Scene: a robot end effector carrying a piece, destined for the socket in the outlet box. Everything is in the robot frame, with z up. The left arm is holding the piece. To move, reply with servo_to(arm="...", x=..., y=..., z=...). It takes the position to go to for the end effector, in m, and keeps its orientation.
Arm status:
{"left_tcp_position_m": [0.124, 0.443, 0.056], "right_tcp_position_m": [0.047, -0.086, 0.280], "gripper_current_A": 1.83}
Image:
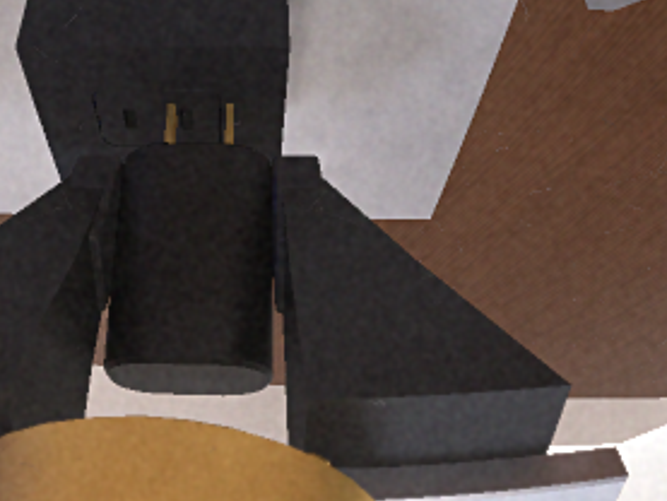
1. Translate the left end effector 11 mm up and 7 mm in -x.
servo_to(arm="left", x=0.117, y=0.443, z=0.067)
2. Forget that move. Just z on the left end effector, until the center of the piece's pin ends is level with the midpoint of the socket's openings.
servo_to(arm="left", x=0.124, y=0.443, z=0.056)
